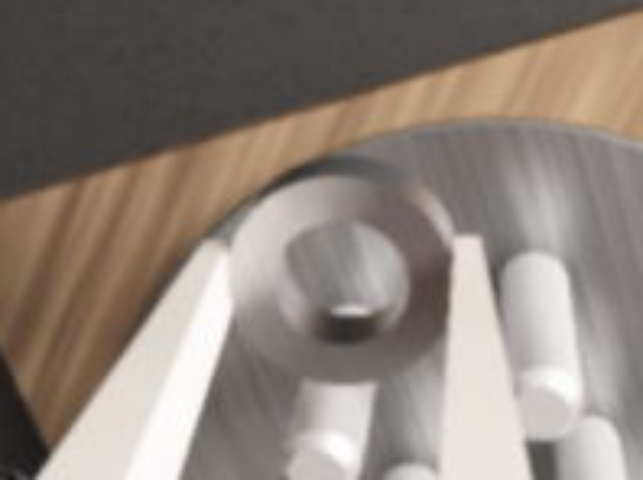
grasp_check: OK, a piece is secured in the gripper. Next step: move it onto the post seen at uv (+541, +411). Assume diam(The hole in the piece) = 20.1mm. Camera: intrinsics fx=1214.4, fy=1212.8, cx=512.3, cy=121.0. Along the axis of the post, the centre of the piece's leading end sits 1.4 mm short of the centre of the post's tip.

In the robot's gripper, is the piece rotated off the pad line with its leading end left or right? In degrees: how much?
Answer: 0°
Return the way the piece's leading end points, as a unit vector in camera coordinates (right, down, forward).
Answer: [-0.01, -0.30, 0.96]
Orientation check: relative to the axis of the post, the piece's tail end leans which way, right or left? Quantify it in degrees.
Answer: 0°
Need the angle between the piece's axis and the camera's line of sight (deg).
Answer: 24
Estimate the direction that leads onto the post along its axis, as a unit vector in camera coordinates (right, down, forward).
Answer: [-0.01, -0.30, 0.96]
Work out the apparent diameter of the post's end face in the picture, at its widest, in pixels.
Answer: 59
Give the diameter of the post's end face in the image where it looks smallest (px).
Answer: 52
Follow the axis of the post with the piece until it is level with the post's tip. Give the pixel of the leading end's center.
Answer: (350, 253)
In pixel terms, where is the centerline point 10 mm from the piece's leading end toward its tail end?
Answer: (341, 284)
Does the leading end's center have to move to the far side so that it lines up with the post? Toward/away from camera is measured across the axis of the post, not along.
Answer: Yes
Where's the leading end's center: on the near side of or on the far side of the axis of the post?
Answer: Near side
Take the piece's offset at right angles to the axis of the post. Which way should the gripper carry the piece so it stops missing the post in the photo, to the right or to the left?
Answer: It should carry it to the right.
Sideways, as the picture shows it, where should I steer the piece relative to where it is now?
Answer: Further right
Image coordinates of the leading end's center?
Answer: (348, 256)
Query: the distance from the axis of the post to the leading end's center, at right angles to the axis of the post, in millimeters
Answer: 41.6
